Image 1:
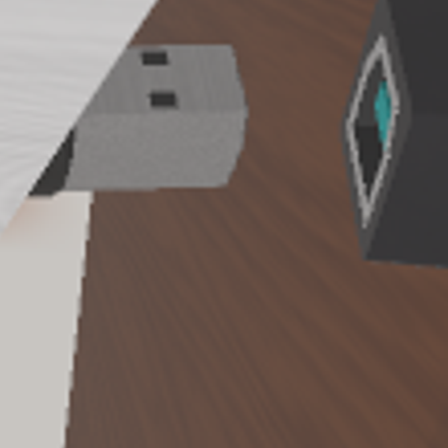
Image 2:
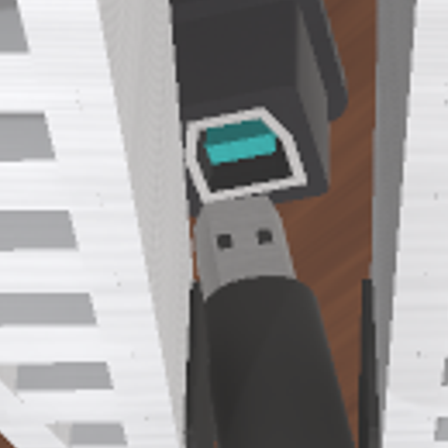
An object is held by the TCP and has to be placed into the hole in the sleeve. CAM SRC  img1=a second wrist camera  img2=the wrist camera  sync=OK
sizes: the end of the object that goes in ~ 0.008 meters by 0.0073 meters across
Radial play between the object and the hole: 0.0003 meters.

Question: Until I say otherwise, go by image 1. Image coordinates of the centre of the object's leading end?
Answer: (229, 108)
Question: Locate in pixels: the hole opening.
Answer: (373, 122)
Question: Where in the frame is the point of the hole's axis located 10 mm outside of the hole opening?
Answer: (227, 108)
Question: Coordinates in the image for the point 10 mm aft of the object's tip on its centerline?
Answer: (87, 112)
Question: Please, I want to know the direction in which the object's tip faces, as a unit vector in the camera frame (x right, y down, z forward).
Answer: [0.99, -0.03, 0.10]
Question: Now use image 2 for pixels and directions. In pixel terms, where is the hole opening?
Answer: (240, 155)
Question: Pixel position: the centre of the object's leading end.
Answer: (237, 227)
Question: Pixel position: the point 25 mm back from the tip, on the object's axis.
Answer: (282, 432)
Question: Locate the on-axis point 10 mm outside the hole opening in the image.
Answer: (237, 228)
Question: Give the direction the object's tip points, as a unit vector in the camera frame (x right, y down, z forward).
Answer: [-0.18, -0.75, 0.63]
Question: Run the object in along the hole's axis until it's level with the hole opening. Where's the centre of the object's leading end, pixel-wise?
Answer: (240, 155)
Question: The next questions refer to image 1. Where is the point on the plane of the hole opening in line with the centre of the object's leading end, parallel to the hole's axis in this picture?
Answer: (372, 121)
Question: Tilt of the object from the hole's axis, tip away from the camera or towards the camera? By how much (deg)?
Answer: away, 8 degrees
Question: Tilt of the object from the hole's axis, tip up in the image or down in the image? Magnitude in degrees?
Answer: up, 7 degrees
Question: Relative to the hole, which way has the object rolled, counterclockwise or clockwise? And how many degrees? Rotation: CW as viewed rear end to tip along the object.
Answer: clockwise, 14 degrees
